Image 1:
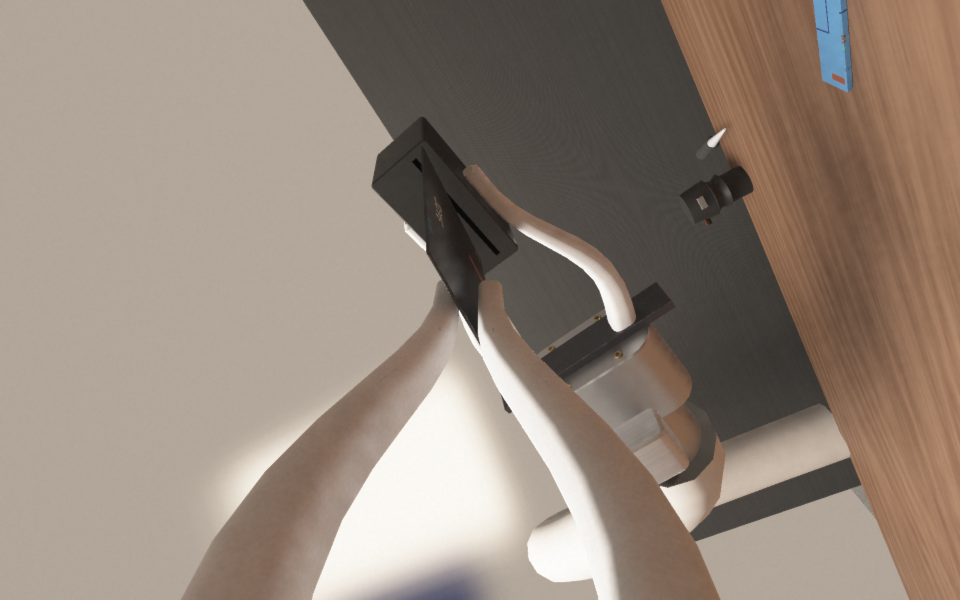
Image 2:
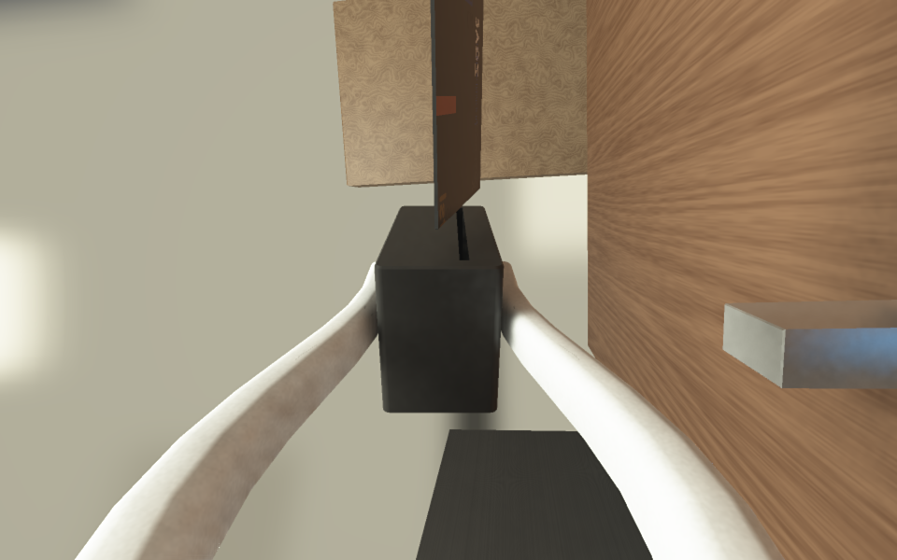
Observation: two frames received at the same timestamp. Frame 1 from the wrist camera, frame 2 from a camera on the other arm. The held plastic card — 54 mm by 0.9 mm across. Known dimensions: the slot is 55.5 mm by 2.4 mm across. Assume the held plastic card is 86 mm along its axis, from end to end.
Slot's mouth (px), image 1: [458, 210]
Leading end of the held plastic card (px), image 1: [452, 206]
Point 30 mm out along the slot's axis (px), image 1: [465, 241]
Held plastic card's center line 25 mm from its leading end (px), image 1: [457, 233]
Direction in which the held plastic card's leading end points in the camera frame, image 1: [-0.12, -0.55, 0.83]
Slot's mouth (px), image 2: [461, 228]
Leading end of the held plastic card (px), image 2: [461, 205]
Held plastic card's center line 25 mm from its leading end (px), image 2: [461, 115]
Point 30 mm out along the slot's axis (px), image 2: [462, 118]
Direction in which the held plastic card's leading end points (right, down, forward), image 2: [0.01, 0.93, 0.37]
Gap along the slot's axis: 5.7 mm
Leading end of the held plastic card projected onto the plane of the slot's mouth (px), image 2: [461, 224]
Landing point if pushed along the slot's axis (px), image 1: [451, 201]

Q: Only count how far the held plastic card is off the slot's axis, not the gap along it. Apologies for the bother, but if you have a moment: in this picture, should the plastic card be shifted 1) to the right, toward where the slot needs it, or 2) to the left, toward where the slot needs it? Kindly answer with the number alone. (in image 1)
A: 1

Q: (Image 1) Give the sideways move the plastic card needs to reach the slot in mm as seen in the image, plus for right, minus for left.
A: +2.2 mm

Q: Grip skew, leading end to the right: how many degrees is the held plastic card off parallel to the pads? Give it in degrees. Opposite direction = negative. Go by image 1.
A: -7

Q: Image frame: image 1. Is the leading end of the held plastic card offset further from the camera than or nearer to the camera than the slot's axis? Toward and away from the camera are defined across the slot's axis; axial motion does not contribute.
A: Nearer

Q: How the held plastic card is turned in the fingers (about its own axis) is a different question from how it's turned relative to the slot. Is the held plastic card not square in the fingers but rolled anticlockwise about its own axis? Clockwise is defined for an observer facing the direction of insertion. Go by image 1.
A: Yes

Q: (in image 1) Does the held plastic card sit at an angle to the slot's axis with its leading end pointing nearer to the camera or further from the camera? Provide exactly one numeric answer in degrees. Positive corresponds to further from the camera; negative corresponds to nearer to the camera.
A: 0

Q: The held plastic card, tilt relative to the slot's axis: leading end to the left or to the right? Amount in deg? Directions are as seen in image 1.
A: 0°

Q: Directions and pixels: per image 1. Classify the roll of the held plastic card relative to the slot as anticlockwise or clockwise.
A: Clockwise

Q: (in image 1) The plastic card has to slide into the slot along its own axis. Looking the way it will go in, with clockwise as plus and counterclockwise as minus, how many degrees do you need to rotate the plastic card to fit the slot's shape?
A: -14°
